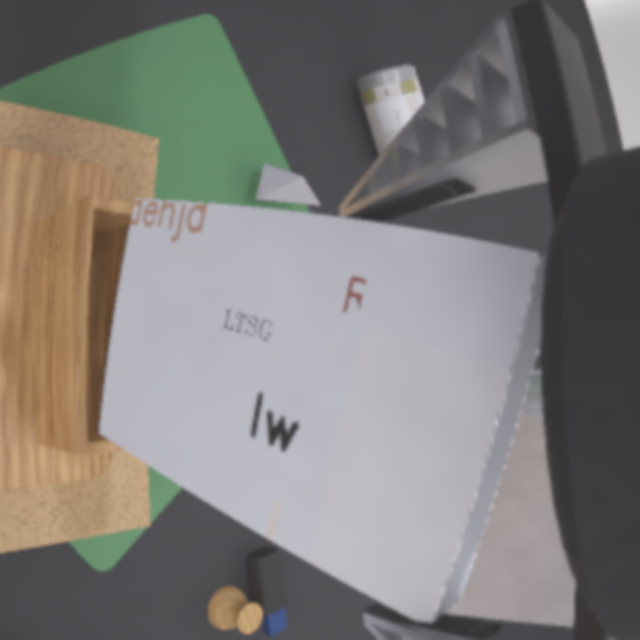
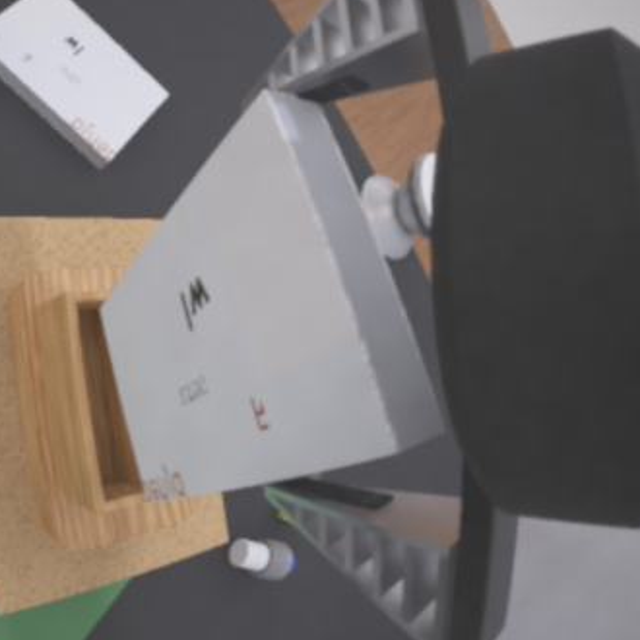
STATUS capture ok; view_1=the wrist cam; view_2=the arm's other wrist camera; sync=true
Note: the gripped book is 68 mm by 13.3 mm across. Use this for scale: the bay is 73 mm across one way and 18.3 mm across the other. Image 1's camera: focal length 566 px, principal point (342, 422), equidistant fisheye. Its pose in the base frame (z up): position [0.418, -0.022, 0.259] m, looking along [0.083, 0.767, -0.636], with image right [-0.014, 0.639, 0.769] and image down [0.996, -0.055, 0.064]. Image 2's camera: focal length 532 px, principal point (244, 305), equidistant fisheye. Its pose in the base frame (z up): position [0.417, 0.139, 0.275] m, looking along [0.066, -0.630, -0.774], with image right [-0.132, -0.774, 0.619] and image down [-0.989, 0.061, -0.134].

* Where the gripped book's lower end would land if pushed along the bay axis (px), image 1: (107, 323)
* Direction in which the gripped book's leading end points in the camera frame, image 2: [-0.49, 0.38, 0.79]
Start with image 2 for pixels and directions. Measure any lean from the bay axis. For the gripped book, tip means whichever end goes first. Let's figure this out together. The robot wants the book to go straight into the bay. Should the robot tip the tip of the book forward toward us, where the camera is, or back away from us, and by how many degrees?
Forward toward us, 8 degrees.
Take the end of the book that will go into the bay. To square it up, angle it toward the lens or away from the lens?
Toward the lens
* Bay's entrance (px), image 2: (112, 400)
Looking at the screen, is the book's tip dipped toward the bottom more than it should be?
Yes
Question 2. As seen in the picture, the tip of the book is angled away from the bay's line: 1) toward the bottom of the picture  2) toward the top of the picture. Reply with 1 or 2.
1
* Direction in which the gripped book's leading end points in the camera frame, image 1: [-0.79, -0.31, 0.52]
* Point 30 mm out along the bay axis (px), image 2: (151, 402)
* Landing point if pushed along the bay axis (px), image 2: (119, 399)
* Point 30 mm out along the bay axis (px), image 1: (164, 316)
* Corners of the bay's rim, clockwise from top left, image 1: (95, 208), (144, 216), (139, 438), (89, 442)
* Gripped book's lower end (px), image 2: (139, 400)
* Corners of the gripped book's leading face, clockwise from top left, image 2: (99, 309), (134, 305), (184, 493), (148, 503)
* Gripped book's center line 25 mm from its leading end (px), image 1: (184, 337)
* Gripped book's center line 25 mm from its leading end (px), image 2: (166, 381)
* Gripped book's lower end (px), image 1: (132, 319)
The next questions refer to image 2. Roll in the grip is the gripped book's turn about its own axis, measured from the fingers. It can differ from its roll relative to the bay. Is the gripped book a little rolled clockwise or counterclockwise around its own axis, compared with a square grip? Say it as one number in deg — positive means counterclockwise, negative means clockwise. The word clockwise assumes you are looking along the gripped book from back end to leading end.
2
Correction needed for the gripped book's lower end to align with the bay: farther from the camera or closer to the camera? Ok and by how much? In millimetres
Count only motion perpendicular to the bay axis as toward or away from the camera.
3 mm closer
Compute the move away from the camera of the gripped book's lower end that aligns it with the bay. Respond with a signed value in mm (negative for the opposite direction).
-3
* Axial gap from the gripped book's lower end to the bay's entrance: 17 mm
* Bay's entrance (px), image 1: (114, 324)
